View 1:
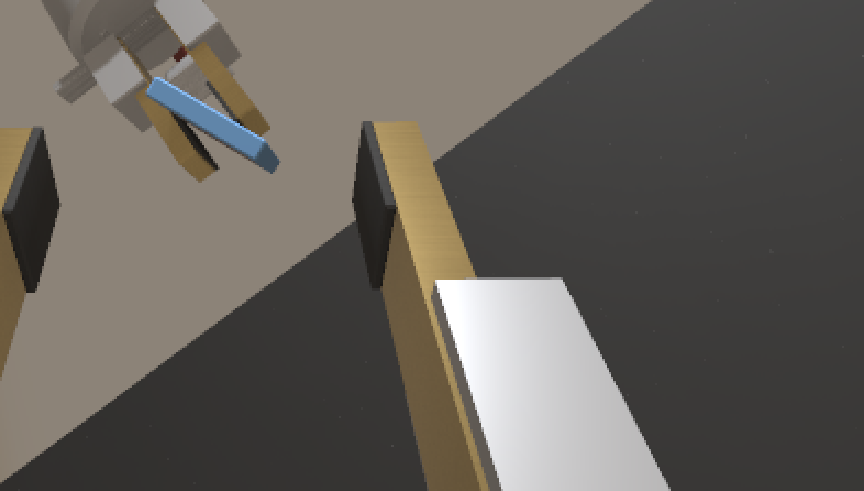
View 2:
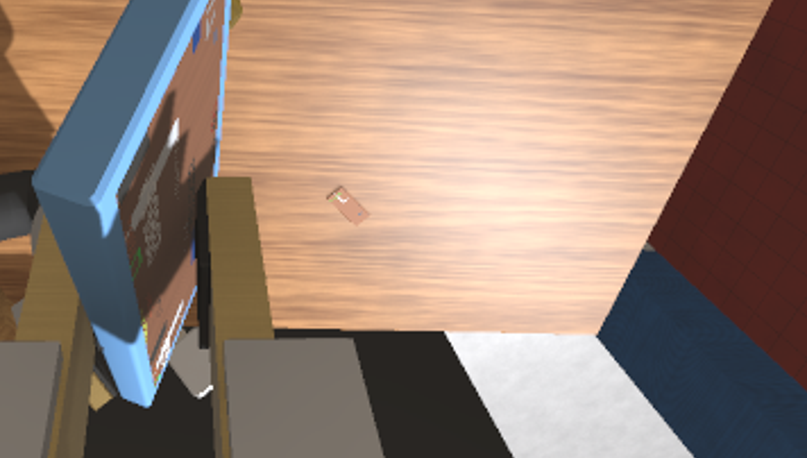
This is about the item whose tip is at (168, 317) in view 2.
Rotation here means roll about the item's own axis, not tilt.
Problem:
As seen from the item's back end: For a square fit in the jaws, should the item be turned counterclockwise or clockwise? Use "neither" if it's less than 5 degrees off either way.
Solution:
Counterclockwise
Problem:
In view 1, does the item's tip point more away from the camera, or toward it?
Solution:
Toward
